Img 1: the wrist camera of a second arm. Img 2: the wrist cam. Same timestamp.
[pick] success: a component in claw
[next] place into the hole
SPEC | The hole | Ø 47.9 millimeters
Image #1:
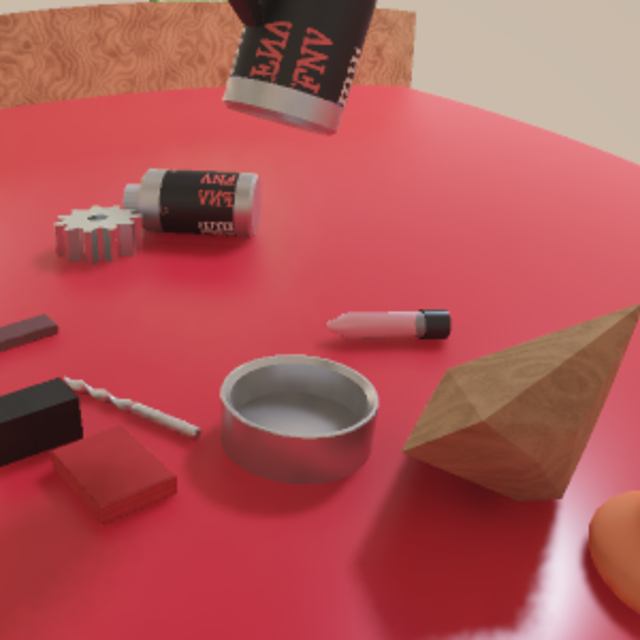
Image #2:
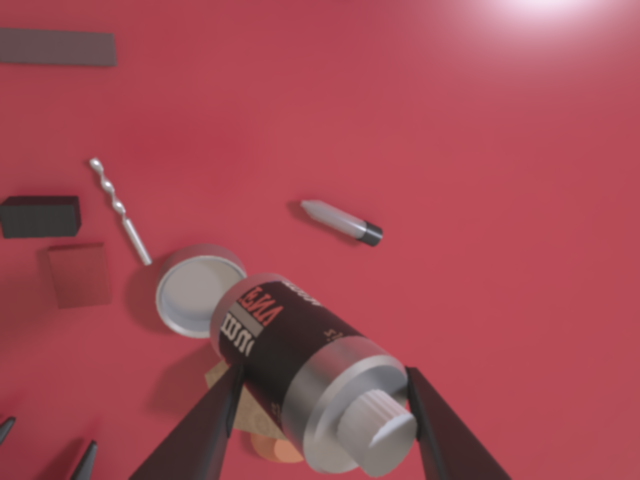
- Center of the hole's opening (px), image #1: (300, 391)
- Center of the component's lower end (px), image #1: (278, 121)
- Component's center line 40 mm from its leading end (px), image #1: (310, 14)
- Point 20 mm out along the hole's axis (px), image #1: (303, 340)
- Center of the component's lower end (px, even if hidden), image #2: (253, 316)
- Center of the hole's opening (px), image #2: (204, 298)
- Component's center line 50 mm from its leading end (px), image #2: (325, 384)
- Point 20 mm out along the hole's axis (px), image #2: (207, 316)
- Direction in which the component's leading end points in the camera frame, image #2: [-0.58, -0.31, 0.75]
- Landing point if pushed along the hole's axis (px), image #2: (229, 239)
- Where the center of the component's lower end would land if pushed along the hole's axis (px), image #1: (270, 340)

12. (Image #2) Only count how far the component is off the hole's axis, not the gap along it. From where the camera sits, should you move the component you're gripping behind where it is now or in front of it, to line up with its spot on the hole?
Behind

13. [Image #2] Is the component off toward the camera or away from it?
toward

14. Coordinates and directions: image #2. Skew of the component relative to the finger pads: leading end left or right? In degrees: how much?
Left, 36°

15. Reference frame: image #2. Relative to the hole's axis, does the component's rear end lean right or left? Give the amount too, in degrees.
Right, 19°

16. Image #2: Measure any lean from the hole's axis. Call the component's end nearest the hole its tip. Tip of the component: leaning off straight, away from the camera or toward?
Toward

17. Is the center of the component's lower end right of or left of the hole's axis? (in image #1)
Left
